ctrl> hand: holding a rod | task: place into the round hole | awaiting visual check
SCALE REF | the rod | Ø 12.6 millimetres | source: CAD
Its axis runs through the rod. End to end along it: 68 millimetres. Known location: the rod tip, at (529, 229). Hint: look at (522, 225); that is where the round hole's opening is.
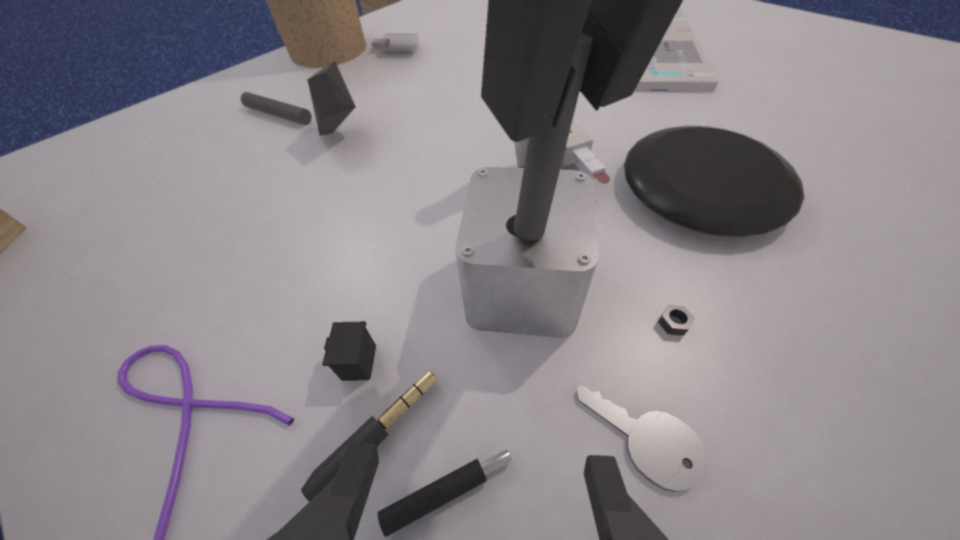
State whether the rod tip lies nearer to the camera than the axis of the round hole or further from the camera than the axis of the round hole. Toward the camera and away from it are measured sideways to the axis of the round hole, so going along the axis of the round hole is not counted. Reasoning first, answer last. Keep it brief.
Tip at (529, 229), round hole at (522, 225)
Gap along the axis ≈ 1.6 mm
Pushed straight in, it lands at (529, 232)
Its miss has a component of 6.7 px nearer to the camera
Scale that way ≈ 1.78 px/mm
Offset = 6.7 / 1.78 = 3.8 mm
Answer: Nearer
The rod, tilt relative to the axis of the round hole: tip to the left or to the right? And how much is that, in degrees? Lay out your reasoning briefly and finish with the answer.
Tip at (529, 229)
30 mm back along its center line: (543, 163)
If it were straight, that would be at (534, 168)
The difference has a component of 8.5 px to the right
At about 2.95 px/mm, that's 8.5 / 2.95 = 2.9 mm
Its top leans asin(2.9 / 30) = 6° that way, so its tip points to the left
Answer: 6° left
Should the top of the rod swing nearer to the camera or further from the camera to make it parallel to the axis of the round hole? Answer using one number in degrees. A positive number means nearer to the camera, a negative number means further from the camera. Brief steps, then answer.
If it were straight, the rod would be seen about 44° from end-on
It's seen about 51° from end-on
Its top leans 51 - 44 = 7° further from the camera, so its tip points nearer to the camera
Answer: 7
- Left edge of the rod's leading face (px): (513, 227)
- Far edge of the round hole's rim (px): (523, 213)
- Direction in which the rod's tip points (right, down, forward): [-0.06, 0.67, 0.74]
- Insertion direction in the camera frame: [0.05, 0.60, 0.80]
